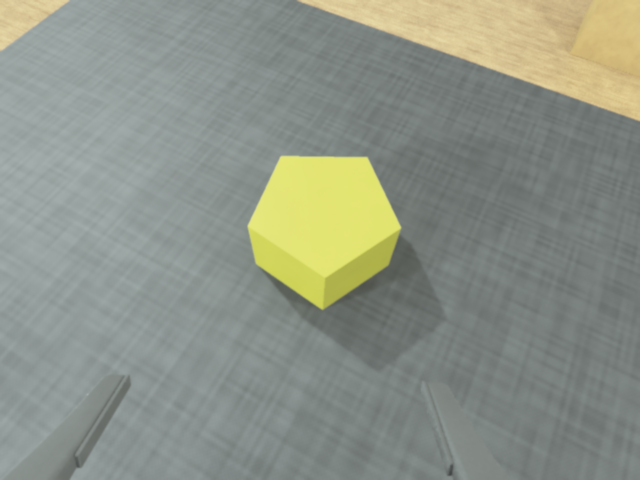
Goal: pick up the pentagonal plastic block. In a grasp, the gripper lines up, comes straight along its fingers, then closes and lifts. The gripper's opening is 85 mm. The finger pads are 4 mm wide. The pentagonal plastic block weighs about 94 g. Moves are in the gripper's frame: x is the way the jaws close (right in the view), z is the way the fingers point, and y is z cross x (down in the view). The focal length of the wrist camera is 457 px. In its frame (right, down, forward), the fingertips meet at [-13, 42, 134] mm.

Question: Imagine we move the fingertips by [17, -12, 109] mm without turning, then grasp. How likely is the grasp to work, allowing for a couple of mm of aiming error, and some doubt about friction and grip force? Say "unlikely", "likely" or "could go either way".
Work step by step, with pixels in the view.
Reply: Open fingertips: [244, 223] and [412, 228]
Their height above the table: 8 mm
Way in: clear.
The fingers overlap it by 46 mm from their tips.
Width at the pads: 65 mm
Once gripped, the pads press on it head-on.
Weight: about 94 g
Center of mass: [323, 227]
The pads can hold that.
Answer: likely

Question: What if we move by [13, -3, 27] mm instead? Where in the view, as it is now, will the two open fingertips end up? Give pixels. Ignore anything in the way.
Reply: [197, 322] and [443, 328]

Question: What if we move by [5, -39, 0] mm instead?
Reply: [131, 256] and [453, 265]
